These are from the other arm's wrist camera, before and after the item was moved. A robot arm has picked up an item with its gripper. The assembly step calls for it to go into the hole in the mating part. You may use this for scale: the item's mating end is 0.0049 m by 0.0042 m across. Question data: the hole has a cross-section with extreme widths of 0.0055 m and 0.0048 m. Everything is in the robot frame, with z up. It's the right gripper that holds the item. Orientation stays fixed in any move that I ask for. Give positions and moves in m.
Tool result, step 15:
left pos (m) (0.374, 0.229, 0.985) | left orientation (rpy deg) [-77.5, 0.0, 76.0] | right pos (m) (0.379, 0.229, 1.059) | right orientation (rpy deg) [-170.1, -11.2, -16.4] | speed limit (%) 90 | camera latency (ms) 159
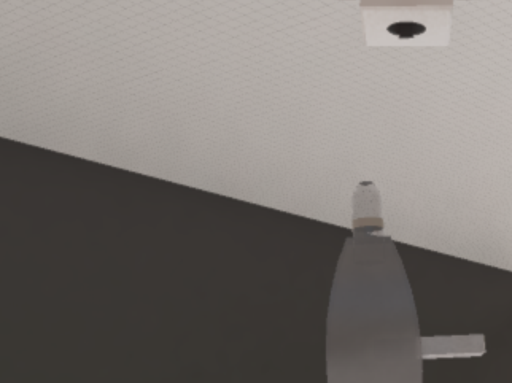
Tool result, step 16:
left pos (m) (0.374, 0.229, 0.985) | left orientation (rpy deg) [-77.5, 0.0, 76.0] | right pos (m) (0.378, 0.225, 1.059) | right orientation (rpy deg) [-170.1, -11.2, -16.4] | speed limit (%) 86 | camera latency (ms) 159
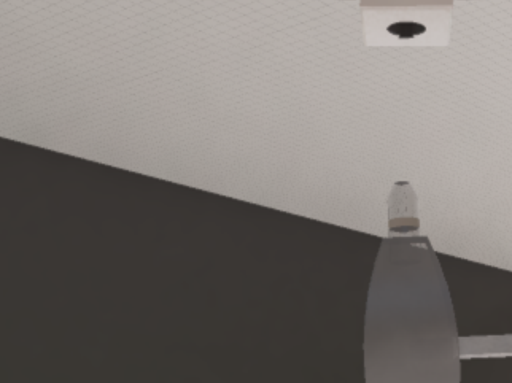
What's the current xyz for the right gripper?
(0.378, 0.225, 1.059)

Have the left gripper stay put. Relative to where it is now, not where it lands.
(0.000, 0.000, 0.000)
